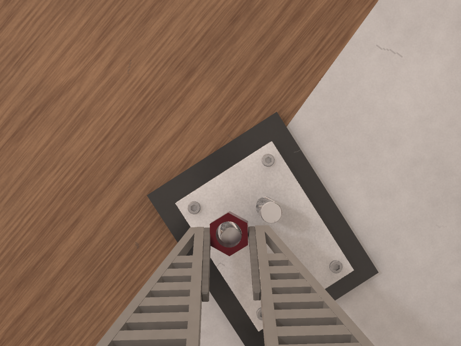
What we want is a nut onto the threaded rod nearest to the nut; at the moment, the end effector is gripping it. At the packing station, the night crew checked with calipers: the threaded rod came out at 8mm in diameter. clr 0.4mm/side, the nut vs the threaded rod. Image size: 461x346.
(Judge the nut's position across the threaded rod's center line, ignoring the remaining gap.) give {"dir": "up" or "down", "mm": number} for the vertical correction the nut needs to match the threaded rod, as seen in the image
{"dir": "down", "mm": 2.5}

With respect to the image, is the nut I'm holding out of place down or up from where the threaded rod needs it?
up

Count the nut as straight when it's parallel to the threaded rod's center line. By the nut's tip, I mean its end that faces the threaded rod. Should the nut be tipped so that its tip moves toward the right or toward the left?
Its tip should move toward the left.
